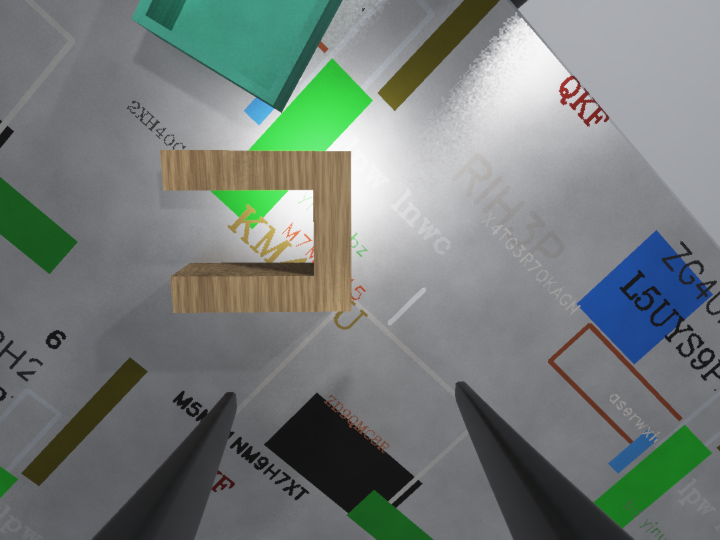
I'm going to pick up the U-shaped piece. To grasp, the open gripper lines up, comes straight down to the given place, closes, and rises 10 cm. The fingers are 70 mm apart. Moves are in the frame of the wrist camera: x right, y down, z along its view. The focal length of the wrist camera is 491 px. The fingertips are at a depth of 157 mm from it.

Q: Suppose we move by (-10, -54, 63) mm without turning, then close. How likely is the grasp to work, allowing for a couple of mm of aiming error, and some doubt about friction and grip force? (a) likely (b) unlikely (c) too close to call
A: a
